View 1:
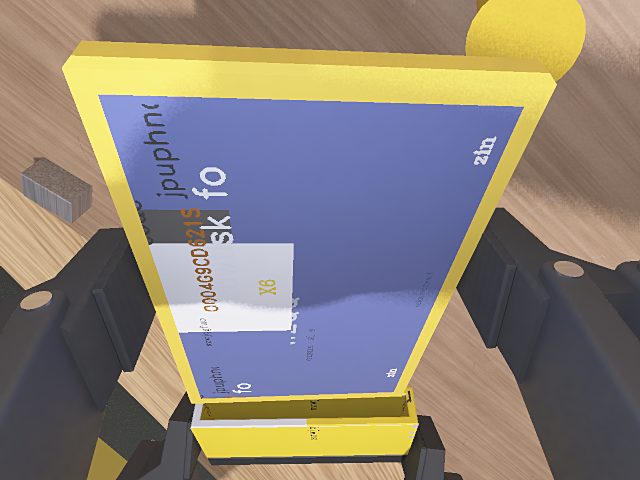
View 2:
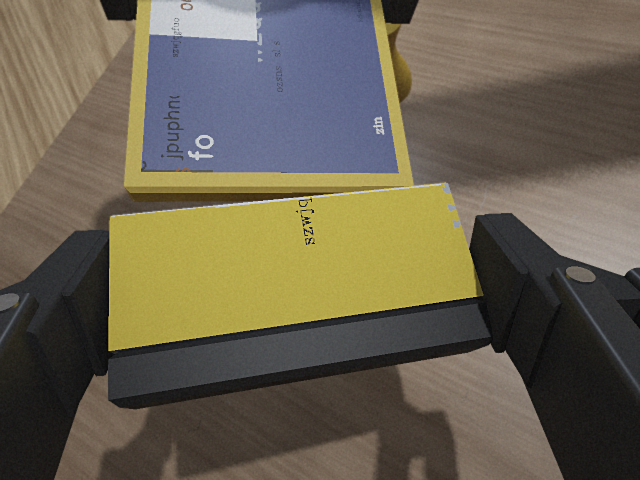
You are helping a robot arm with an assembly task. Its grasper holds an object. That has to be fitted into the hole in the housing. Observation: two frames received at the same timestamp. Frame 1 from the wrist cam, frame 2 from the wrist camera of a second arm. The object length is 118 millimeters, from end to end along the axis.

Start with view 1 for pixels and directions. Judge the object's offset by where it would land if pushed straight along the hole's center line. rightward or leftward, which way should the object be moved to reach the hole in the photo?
rightward

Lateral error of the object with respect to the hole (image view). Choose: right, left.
Left

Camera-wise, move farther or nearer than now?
Nearer

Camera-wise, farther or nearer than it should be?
Farther

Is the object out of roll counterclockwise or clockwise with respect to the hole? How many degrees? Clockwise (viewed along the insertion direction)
3 degrees counterclockwise

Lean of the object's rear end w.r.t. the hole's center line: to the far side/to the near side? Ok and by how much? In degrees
3 degrees to the near side

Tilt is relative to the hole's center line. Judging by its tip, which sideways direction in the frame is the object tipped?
Left

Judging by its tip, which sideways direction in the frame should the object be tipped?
Right
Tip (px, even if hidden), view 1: [298, 391]
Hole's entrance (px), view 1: [304, 406]
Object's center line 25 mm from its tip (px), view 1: [300, 357]
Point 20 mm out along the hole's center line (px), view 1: [302, 379]
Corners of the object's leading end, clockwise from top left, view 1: [197, 387], [394, 381], [397, 394], [196, 401]
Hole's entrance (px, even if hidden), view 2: [288, 210]
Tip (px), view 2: [277, 196]
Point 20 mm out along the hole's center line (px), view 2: [277, 142]
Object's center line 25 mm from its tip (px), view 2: [272, 114]
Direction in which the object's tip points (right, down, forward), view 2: [0.09, 0.94, -0.34]
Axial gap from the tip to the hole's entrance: 5.6 mm
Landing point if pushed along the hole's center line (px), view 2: [280, 216]
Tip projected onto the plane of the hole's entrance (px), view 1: [299, 398]
